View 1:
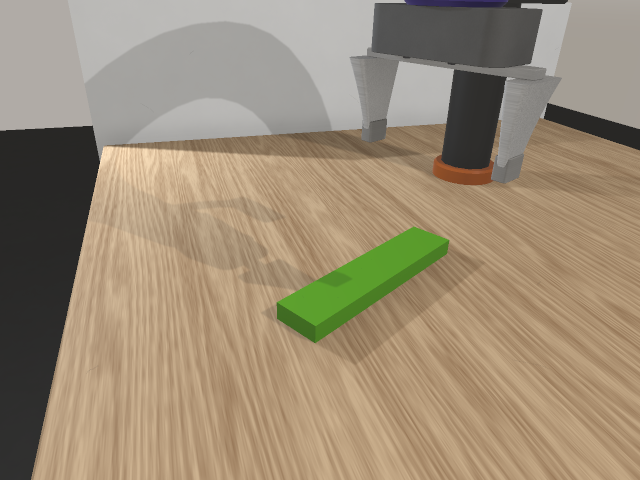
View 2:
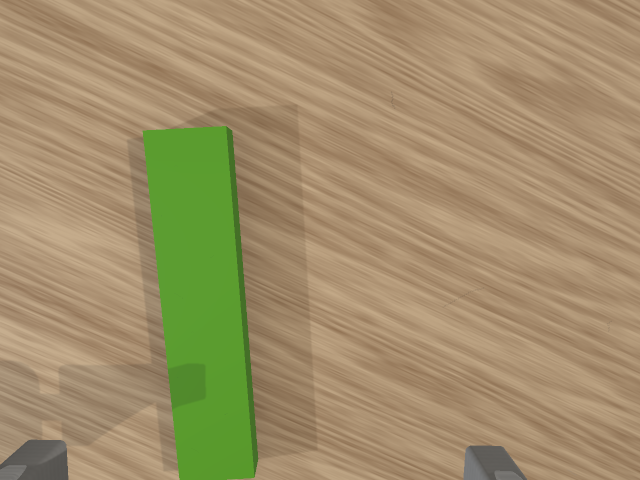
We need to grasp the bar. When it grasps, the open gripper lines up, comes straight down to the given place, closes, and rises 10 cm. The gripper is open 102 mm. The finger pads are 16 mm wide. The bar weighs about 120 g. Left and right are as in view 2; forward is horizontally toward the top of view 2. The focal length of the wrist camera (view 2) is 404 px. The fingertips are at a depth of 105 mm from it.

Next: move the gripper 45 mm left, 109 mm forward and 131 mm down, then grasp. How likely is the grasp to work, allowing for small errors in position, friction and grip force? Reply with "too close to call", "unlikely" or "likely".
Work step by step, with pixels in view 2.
Open fingertips: [115, 122] and [302, 128]
Their height above the table: 3 mm
Way in: clear.
The fingers overlap it by 14 mm from their tips.
Width at the pads: 42 mm
Once gripped, the pads press on it head-on.
Weight: about 120 g
Center of mass: [205, 309], 98 mm horizontally from the middle of where it's gripped
The pads can hold that.
Answer: likely

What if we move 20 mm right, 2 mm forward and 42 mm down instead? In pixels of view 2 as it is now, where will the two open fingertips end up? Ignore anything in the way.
[193, 387] and [474, 391]

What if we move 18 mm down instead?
[104, 432] and [441, 437]

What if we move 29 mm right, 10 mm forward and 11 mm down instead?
[191, 412] and [549, 417]

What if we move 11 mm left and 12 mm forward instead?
[22, 429] and [423, 435]

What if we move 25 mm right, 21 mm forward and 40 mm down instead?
[206, 339] and [495, 344]
